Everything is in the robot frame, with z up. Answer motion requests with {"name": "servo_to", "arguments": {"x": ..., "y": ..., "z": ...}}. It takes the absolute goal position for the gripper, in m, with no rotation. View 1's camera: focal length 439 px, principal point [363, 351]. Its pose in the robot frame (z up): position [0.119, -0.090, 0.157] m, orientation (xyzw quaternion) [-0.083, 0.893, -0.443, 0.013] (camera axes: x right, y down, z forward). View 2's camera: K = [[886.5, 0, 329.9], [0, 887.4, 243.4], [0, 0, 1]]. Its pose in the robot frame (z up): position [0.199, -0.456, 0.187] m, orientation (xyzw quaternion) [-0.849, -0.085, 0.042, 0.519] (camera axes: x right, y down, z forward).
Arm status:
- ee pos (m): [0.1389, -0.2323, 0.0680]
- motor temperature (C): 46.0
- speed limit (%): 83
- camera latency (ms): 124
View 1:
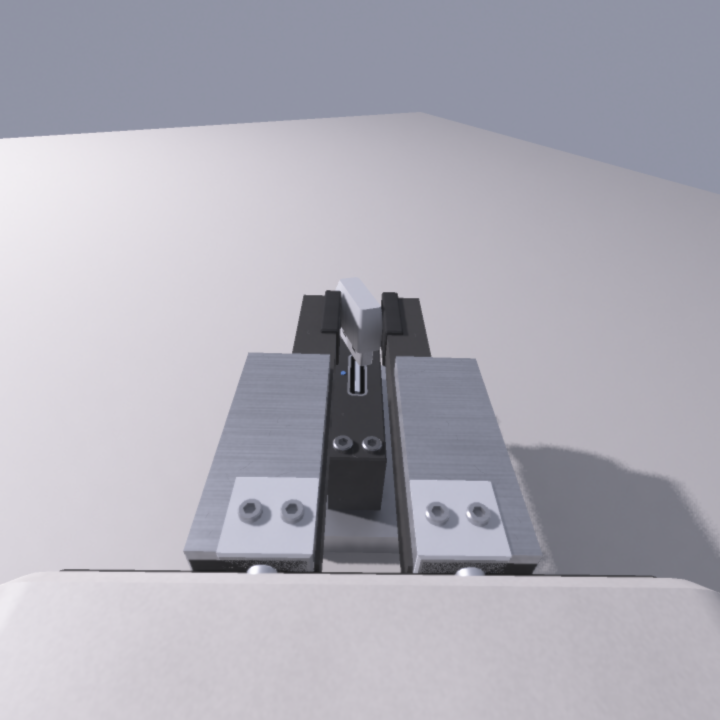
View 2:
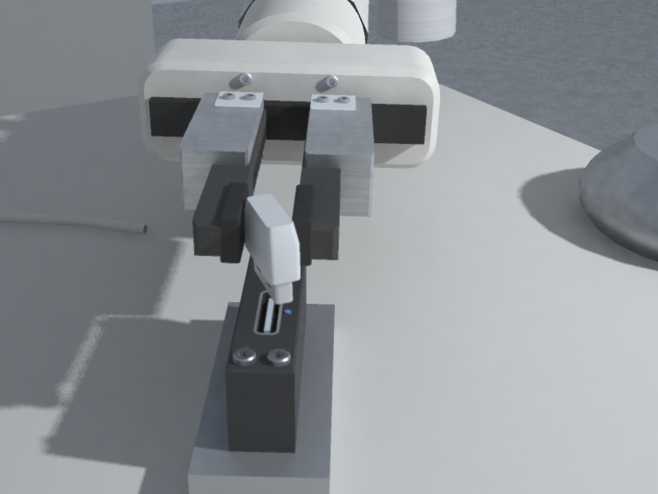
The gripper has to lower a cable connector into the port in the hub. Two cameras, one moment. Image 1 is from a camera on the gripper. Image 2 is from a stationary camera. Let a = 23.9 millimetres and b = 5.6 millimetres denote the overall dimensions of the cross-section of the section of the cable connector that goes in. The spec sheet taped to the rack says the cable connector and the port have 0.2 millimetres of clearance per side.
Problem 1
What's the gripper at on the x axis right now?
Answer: 0.1389
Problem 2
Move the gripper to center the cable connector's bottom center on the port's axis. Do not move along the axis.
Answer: {"name": "servo_to", "arguments": {"x": 0.1370, "y": -0.2298, "z": 0.0680}}
